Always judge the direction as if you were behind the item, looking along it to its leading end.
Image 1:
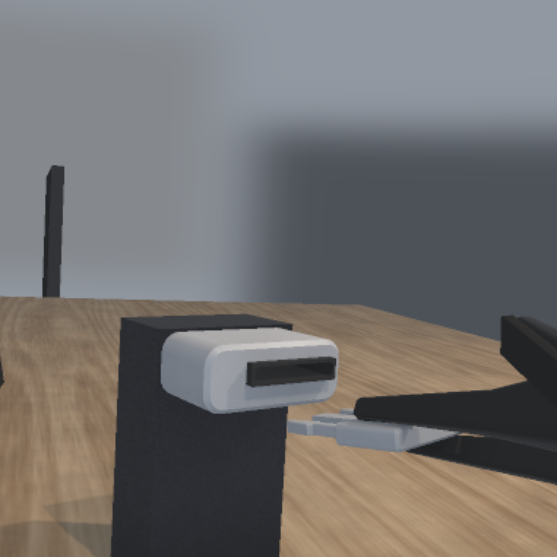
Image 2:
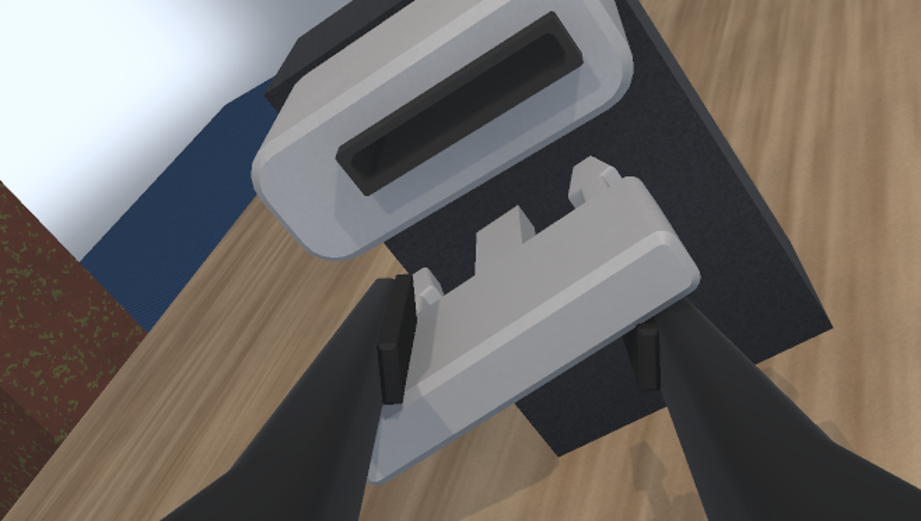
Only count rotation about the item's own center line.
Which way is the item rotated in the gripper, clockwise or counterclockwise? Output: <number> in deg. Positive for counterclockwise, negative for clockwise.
31
